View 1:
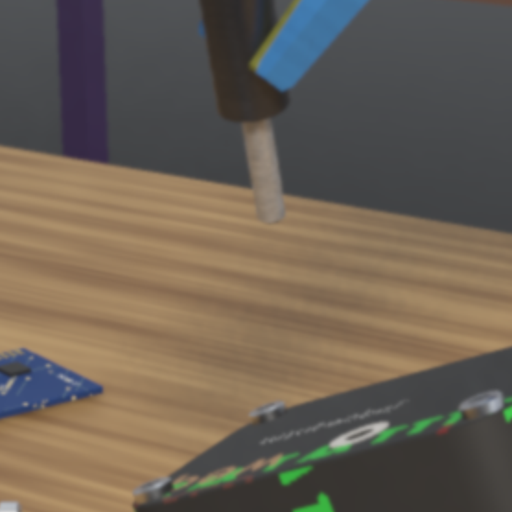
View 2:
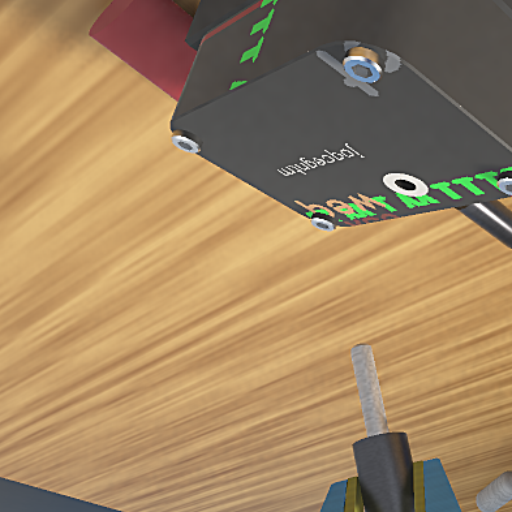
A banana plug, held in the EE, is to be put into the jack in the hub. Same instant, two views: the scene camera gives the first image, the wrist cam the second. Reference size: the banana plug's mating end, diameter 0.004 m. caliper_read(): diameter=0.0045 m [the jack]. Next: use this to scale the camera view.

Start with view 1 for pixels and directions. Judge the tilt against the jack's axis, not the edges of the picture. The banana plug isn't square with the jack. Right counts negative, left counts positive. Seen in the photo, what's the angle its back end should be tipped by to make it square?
10°
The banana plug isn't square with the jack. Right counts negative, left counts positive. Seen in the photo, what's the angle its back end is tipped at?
-10°
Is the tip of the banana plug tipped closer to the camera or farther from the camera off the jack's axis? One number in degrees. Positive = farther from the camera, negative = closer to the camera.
26
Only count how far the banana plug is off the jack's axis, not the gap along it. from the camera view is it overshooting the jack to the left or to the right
to the left
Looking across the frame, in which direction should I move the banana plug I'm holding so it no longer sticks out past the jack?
To the right.
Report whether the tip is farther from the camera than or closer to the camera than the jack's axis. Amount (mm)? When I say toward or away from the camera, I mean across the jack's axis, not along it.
0.3 mm closer
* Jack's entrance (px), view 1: [359, 434]
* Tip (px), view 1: [271, 219]
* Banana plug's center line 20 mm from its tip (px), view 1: [251, 91]
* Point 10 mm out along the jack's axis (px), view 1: [335, 370]
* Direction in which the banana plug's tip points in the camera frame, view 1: [0.15, 0.78, 0.60]
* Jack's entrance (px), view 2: [405, 184]
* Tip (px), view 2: [360, 345]
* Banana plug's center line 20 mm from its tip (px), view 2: [381, 450]
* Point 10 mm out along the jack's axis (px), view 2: [392, 230]
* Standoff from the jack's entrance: 33.3 mm
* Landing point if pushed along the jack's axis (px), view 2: [406, 187]
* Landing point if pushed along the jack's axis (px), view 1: [353, 437]
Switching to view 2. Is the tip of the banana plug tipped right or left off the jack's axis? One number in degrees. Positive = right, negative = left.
-26
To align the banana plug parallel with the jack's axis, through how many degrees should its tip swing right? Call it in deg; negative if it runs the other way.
26
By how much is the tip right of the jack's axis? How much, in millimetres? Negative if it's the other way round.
0.2
